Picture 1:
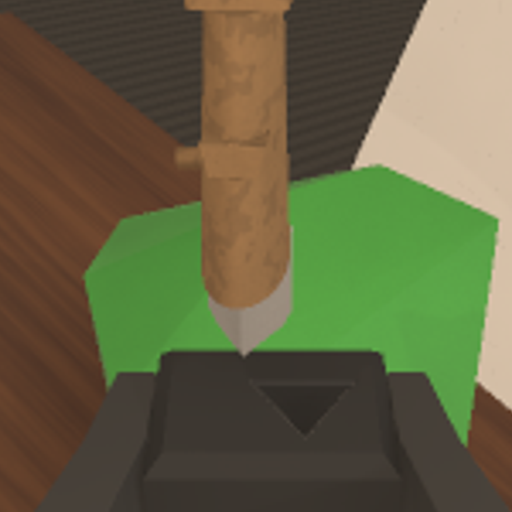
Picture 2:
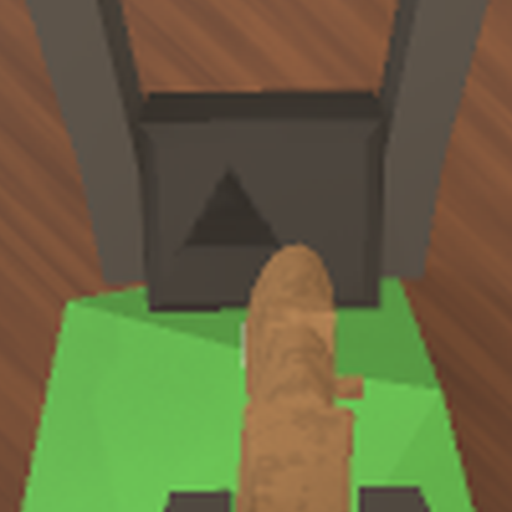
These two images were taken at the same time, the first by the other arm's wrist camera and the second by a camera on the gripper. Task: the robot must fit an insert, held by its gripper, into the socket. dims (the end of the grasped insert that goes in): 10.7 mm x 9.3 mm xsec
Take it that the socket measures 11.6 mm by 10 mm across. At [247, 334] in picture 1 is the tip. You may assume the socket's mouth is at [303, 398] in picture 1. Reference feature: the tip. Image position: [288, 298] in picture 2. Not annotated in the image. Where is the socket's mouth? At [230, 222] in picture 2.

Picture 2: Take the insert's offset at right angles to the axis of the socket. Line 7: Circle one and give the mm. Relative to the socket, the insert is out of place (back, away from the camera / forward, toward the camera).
Back, away from the camera, 8.6 mm

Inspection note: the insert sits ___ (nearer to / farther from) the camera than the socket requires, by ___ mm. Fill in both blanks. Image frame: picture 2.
Farther from, 8.6 mm

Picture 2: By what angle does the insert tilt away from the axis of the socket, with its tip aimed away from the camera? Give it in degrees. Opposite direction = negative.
0
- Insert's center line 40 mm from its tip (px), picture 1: [244, 30]
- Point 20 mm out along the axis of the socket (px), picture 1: [307, 256]
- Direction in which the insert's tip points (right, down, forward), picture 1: [0.00, 0.81, 0.58]
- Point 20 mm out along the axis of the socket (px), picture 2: [227, 282]
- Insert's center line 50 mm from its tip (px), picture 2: [294, 497]
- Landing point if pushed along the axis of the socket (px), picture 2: [288, 287]
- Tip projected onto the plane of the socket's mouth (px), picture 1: [247, 357]

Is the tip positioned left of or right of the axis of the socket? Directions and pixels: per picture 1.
Left
